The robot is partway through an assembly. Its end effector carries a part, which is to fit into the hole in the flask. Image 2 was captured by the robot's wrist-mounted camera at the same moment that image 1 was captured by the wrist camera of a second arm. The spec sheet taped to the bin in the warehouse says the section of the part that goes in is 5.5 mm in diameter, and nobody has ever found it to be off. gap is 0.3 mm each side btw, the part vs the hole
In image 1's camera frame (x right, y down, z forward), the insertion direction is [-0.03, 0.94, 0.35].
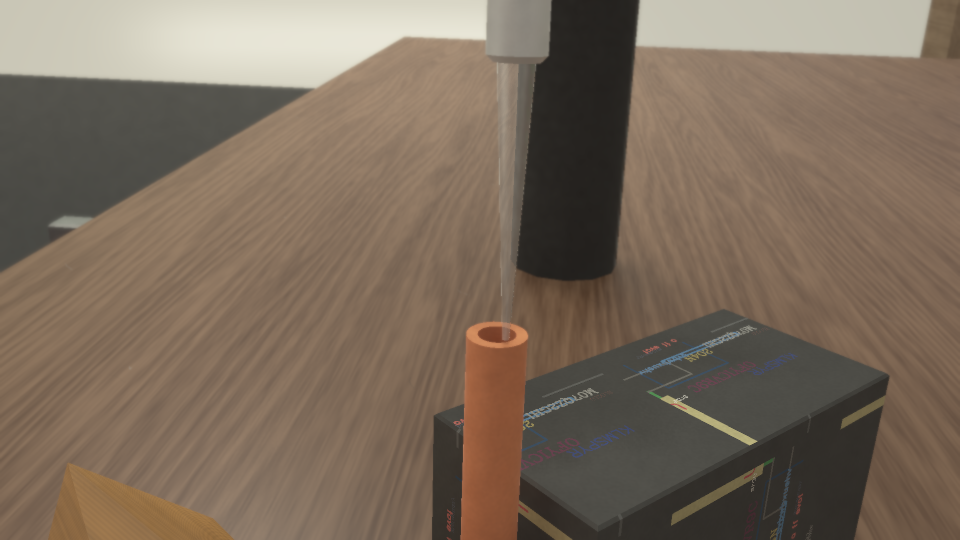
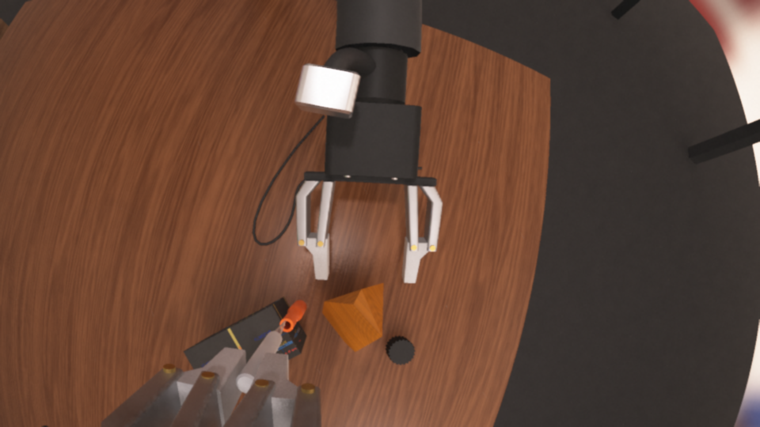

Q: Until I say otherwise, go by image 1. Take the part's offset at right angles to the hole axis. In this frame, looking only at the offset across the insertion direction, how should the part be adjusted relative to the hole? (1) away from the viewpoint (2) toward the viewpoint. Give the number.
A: 1
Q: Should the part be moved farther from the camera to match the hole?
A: Yes
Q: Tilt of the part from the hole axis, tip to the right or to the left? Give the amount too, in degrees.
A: 0°
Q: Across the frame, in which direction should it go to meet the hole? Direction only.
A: left
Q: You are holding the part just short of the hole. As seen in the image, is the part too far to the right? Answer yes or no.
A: Yes
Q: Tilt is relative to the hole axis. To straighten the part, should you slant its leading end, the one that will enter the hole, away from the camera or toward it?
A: away
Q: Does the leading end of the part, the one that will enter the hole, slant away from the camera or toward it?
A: toward
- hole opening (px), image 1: (497, 334)
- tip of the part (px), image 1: (505, 339)
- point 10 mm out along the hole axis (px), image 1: (499, 275)
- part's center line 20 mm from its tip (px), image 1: (510, 212)
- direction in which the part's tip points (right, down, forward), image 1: [-0.03, 0.96, 0.29]
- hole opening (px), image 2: (286, 325)
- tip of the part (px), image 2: (285, 320)
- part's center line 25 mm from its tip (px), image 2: (279, 330)
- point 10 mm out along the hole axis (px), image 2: (284, 328)
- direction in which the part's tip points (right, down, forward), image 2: [-0.15, 0.10, 0.98]
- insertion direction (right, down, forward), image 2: [-0.15, 0.16, 0.98]
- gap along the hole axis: 0.7 mm
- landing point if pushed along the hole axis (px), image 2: (285, 320)
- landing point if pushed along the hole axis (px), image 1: (505, 343)
